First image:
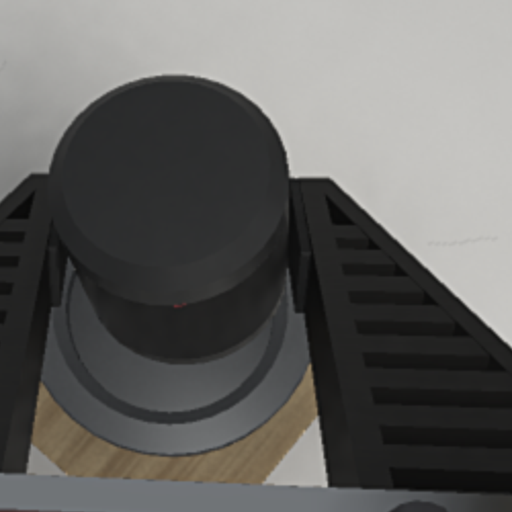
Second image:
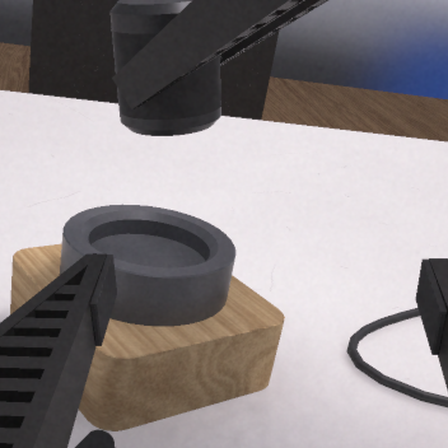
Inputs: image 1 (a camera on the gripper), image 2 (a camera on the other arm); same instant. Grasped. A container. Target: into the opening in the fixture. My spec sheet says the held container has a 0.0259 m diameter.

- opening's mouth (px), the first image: (168, 305)
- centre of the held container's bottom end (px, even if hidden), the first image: (185, 273)
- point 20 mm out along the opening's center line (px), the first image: (162, 284)
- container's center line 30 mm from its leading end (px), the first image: (164, 171)
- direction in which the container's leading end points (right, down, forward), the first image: [0.19, 0.39, 0.90]
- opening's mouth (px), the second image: (150, 236)
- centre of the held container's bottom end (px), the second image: (171, 124)
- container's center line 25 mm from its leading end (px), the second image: (164, 21)
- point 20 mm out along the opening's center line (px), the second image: (160, 166)
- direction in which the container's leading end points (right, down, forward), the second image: [0.06, 0.88, 0.46]
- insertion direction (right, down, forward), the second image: [-0.15, 0.87, 0.46]
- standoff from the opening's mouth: 30.5 mm
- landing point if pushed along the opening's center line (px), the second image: (155, 233)
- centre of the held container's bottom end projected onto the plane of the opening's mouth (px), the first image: (190, 307)
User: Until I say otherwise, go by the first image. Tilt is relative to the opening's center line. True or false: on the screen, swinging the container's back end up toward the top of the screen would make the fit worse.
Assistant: True
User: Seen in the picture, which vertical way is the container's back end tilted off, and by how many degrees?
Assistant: Up, 11.2°
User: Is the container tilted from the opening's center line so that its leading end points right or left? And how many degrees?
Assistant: right, 2.8°
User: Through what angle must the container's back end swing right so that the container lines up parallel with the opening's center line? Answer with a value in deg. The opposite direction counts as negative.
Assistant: 2.8
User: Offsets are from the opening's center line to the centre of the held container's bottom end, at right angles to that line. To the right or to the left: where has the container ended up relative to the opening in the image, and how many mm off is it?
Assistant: To the right, 3.5 mm
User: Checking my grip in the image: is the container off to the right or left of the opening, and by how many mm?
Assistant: Right, 3.5 mm
